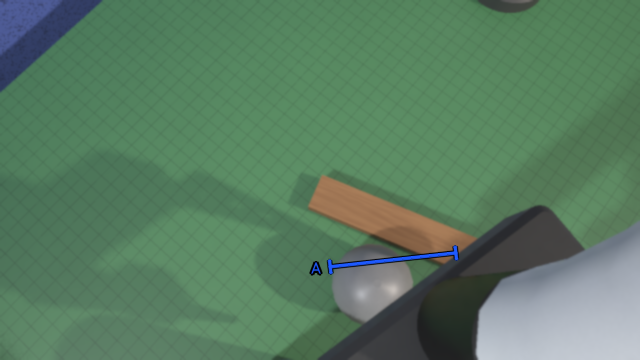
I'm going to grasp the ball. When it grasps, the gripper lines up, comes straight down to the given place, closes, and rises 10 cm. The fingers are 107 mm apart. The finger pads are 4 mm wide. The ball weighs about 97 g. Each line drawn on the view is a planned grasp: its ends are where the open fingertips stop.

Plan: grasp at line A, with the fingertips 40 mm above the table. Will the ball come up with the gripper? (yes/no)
no
